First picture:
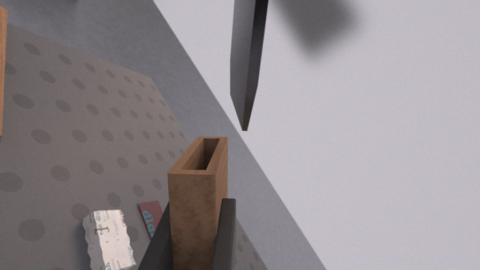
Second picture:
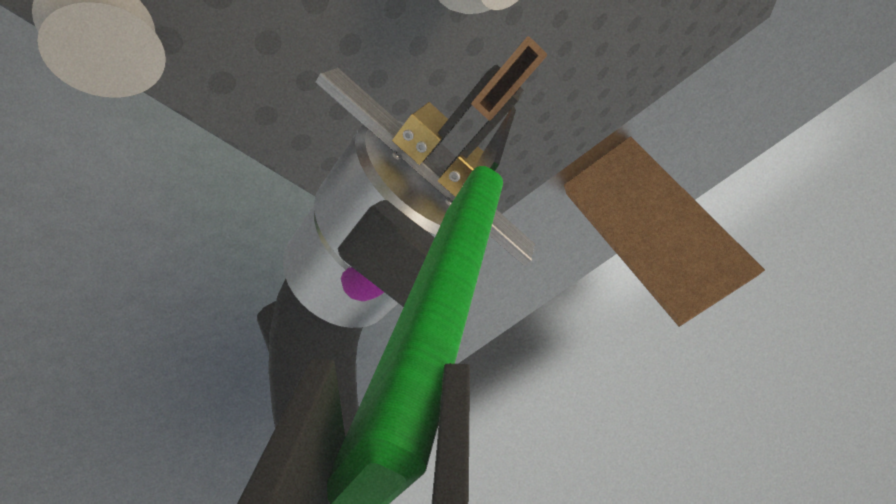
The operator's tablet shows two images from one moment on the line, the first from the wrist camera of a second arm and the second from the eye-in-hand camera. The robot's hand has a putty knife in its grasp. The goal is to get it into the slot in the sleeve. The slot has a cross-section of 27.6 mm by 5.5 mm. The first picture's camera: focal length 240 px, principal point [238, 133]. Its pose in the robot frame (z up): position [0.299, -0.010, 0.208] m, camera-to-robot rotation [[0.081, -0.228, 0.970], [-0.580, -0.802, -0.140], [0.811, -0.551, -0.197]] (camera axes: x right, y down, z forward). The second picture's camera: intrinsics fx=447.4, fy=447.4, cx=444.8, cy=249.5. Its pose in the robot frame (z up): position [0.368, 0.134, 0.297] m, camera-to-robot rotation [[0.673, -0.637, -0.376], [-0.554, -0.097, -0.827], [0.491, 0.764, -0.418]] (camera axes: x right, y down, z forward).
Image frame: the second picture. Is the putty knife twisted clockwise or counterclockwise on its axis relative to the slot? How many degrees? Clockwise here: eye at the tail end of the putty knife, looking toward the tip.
Counterclockwise, 10 deg

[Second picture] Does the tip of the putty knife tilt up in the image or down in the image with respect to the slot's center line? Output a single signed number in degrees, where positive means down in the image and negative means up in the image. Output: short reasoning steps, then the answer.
Tip at [498, 129]
50 mm back along its center line: [477, 189]
If it were straight, that would be at [490, 152]
The difference has a component of 37.8 px down in the image
At about 3.53 px/mm, that's 37.8 / 3.53 = 10.7 mm
Its tail end leans asin(10.7 / 50) = 12° that way, so its tip points up in the image
Answer: -12

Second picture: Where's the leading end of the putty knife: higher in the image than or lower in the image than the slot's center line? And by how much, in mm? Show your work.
Tip at [498, 129], slot at [508, 80]
Gap along the axis ≈ 13.5 mm
Pushed straight in, it lands at [500, 125]
Its miss has a component of 45.1 px down in the image
Scale that way ≈ 2.65 px/mm
Offset = 45.1 / 2.65 = 17.0 mm
Answer: Lower, 17.0 mm

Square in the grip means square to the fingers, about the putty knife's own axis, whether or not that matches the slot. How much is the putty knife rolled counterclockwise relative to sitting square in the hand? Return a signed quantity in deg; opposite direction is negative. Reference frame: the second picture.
-29

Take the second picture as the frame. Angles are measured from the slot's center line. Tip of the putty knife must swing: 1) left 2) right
1
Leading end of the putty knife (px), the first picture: [237, 109]
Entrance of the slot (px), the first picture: [204, 150]
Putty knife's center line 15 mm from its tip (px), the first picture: [244, 27]
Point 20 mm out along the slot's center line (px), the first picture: [203, 75]
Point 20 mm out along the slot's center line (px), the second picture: [506, 81]
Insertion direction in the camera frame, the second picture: [0.15, -0.38, 0.91]
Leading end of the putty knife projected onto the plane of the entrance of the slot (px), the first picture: [236, 172]
